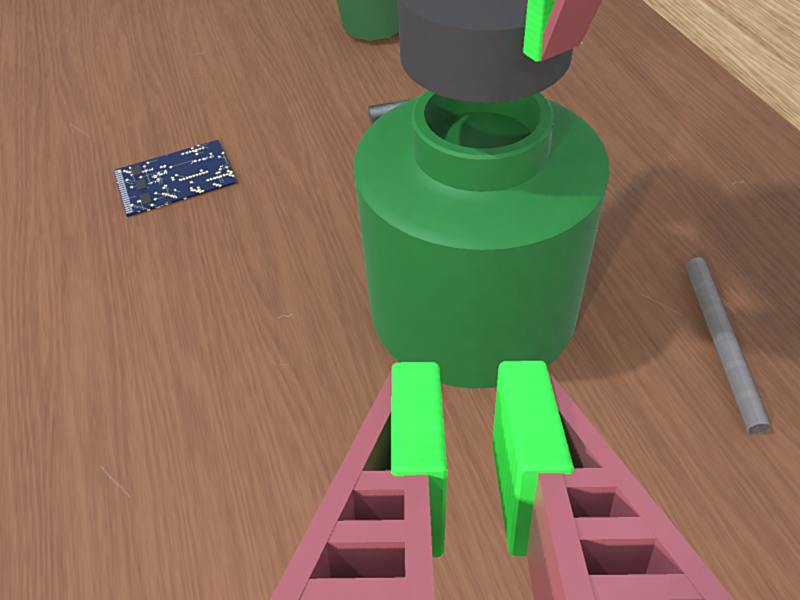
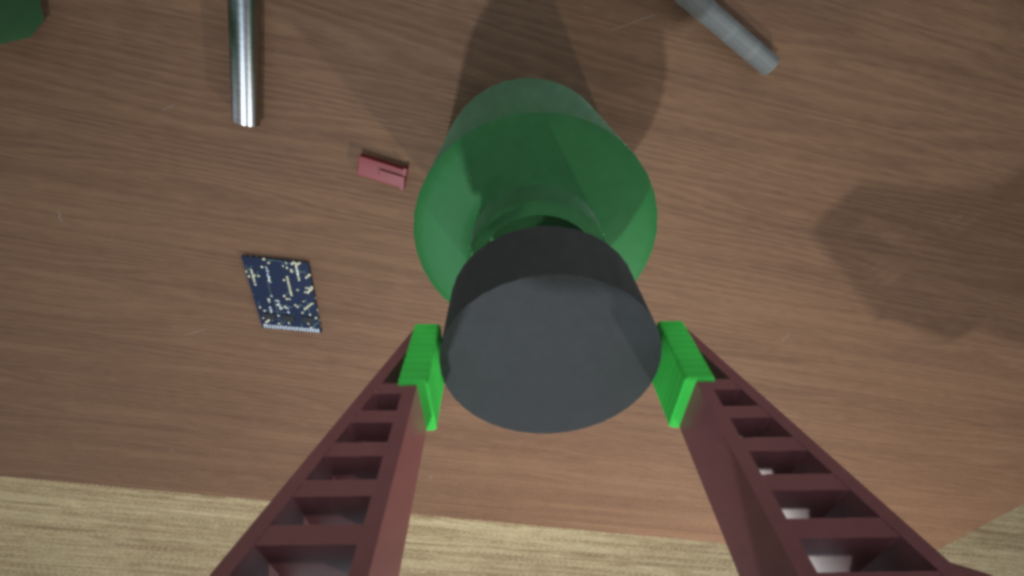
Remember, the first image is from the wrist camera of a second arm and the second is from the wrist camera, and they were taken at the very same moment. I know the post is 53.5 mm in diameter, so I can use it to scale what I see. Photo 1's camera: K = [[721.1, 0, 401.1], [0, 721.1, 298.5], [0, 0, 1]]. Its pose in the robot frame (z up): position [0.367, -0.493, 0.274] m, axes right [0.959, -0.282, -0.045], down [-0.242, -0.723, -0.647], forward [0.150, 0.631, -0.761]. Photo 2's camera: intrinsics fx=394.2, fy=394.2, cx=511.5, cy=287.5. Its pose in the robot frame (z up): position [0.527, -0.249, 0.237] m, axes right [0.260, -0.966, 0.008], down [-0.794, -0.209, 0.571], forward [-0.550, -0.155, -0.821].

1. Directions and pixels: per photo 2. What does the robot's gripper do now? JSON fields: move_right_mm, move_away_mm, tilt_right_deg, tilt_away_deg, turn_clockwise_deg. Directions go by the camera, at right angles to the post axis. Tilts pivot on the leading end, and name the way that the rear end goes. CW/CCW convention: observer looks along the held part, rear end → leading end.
{"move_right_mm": 0.0, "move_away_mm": 0.0, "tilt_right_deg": 0, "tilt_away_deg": 0, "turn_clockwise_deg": 0}
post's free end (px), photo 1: x=482, y=112
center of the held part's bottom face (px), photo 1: x=485, y=53
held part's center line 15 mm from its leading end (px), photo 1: x=486, y=12
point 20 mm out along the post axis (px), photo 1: x=484, y=64
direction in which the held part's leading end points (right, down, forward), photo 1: [0.04, 0.65, 0.76]
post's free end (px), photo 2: x=538, y=269
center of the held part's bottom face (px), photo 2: x=543, y=309
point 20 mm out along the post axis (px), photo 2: x=542, y=301
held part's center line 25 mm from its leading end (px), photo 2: x=549, y=365
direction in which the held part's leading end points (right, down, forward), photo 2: [-0.01, -0.57, 0.82]
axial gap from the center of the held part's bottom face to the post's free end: 24.4 mm
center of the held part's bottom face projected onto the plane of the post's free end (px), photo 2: x=538, y=269
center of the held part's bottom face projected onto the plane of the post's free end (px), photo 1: x=482, y=112
